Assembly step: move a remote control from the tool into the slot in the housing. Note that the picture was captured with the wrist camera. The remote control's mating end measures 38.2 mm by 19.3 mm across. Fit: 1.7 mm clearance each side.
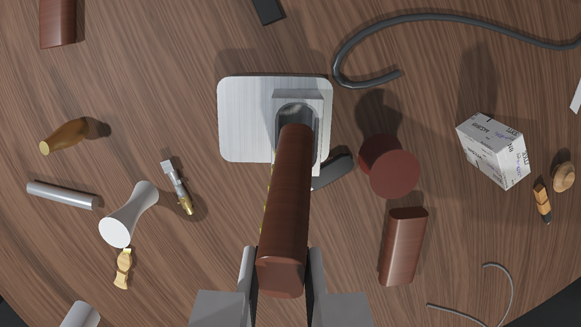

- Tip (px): (296, 149)
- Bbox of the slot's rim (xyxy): [277, 105, 316, 170]
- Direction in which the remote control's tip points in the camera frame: [0.09, -0.66, 0.74]
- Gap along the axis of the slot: 7 mm
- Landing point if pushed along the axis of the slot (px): (296, 145)
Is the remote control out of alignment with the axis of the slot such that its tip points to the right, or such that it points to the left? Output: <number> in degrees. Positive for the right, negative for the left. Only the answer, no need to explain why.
7
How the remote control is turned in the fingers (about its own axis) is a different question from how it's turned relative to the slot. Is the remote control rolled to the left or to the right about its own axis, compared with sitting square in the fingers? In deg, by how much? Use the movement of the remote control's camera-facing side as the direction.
Left, 1°
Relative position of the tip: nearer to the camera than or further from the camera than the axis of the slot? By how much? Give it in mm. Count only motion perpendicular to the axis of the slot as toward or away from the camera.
Further, 4 mm
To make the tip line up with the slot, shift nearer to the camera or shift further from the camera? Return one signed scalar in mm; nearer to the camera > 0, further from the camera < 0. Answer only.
4
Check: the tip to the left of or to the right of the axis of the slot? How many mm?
Left, 1 mm
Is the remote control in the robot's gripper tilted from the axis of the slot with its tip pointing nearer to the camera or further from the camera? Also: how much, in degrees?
Nearer, 19°
